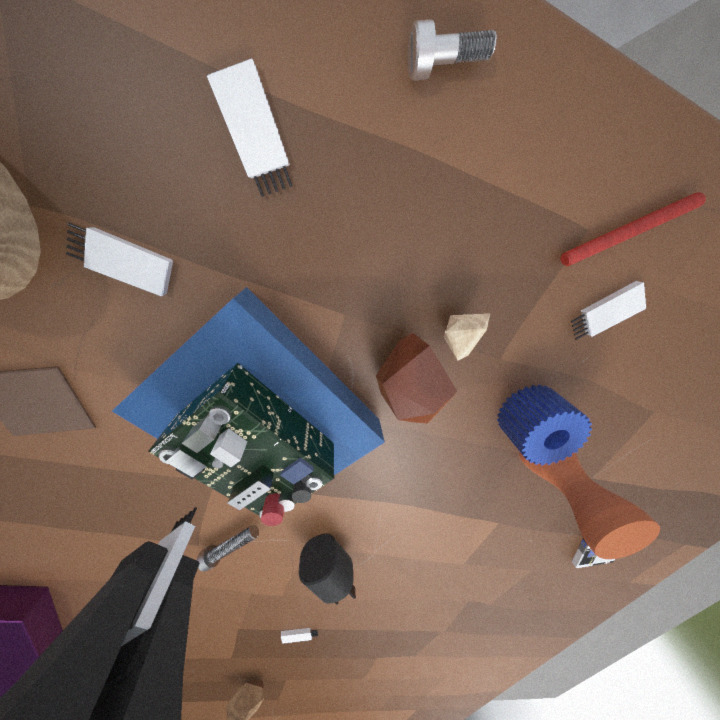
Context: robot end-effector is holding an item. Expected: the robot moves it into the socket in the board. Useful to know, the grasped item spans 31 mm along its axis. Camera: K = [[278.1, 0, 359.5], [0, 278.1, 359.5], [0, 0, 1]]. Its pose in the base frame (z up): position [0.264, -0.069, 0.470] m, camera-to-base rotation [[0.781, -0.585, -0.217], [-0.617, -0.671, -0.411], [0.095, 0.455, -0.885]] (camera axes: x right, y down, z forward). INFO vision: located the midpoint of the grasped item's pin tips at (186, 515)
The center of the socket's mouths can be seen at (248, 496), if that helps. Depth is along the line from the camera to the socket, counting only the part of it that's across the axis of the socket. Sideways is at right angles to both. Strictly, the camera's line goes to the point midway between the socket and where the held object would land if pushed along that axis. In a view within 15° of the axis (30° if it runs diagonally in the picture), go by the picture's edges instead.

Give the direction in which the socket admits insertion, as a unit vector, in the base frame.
[0.00, 0.00, -1.00]
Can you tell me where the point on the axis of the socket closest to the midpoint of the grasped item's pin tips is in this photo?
(247, 501)
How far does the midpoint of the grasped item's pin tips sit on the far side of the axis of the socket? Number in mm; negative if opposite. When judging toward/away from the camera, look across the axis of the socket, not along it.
12.9
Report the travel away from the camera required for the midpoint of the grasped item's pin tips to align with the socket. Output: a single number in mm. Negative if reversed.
-12.9
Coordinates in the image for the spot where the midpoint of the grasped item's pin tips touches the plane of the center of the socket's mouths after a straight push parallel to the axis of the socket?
(189, 509)
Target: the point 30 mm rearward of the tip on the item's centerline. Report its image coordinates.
(129, 631)
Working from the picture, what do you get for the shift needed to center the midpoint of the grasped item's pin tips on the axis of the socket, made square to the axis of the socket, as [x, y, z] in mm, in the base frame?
[19.0, -9.6, 0.0]
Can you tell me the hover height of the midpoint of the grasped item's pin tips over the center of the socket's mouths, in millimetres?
2.2 mm
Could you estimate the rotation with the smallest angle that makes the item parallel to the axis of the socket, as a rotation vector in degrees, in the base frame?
[0, 1, 0]
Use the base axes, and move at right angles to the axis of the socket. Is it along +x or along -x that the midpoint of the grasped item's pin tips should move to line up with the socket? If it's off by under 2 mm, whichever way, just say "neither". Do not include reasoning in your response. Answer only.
+x
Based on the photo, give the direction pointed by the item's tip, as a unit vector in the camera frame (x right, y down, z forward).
[-0.08, -0.46, 0.88]
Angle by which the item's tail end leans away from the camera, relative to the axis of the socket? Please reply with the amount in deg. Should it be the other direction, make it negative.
1
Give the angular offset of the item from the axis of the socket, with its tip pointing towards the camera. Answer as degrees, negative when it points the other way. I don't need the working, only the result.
1
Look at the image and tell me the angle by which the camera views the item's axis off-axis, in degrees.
59 deg
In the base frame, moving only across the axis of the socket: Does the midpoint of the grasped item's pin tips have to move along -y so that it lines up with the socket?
Yes
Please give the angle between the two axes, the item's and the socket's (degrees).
1 deg
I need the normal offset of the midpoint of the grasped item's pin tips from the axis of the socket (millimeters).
21.3 mm
